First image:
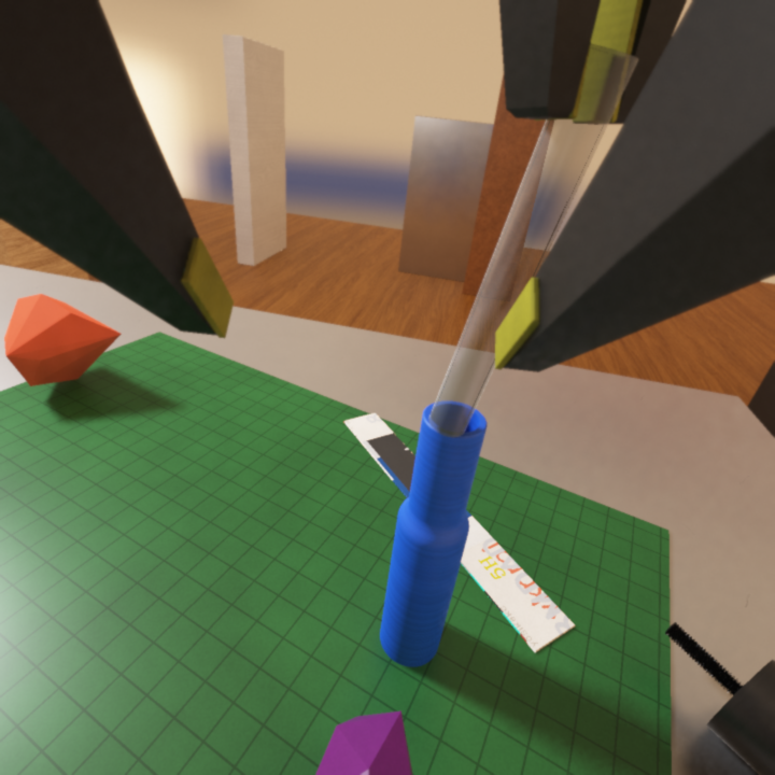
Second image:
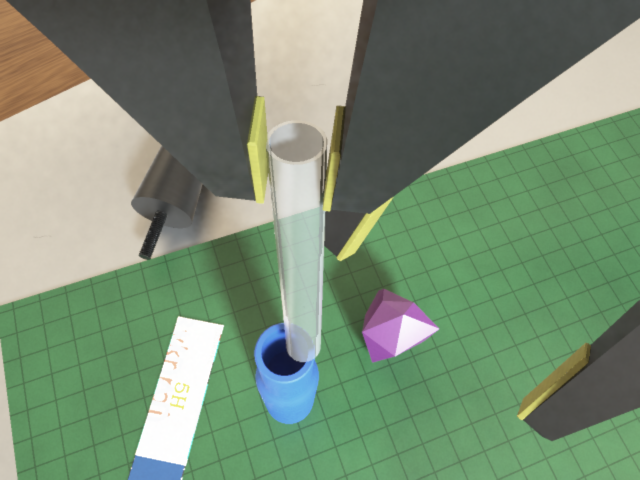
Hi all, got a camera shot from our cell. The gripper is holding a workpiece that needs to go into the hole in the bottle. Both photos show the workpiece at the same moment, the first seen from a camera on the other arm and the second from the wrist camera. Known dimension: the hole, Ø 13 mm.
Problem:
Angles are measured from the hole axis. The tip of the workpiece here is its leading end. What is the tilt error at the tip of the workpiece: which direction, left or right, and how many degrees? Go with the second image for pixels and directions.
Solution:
Right, 2°
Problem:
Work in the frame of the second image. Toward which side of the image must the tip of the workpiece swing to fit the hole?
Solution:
Left
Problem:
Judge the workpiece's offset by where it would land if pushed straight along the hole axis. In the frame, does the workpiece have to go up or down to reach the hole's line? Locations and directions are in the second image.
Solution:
It has to go down in the frame.
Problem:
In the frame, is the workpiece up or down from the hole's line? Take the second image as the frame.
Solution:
It's up from the line in the frame.
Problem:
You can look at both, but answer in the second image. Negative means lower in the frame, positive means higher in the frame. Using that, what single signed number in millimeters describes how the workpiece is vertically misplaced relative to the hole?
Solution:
+2 mm
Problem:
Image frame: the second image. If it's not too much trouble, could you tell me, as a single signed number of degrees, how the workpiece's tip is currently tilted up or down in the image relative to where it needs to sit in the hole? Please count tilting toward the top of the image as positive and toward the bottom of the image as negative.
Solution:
-10°
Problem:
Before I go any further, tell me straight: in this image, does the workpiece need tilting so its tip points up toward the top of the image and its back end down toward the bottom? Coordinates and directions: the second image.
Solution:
Yes
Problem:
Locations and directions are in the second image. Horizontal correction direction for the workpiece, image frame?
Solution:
left
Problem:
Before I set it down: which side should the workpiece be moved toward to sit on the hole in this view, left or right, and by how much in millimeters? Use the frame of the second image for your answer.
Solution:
Left, 5 millimeters
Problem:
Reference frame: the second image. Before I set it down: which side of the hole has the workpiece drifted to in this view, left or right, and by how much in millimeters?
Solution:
Right, 5 millimeters
